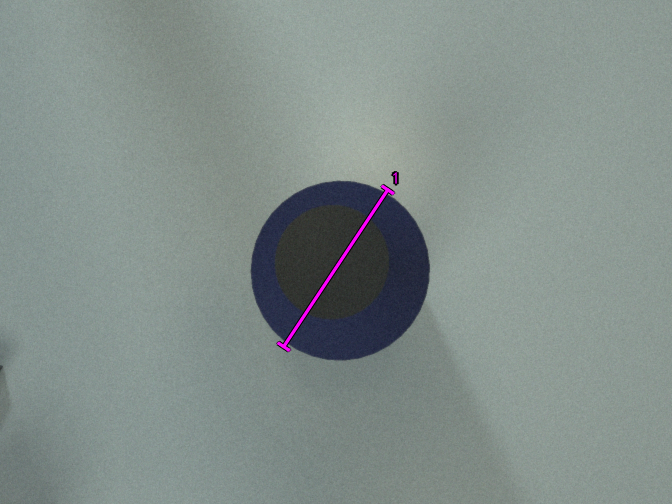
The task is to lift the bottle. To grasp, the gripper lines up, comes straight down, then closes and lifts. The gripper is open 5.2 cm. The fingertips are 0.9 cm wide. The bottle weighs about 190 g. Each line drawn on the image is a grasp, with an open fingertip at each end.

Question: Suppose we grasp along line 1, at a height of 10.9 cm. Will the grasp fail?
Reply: No.
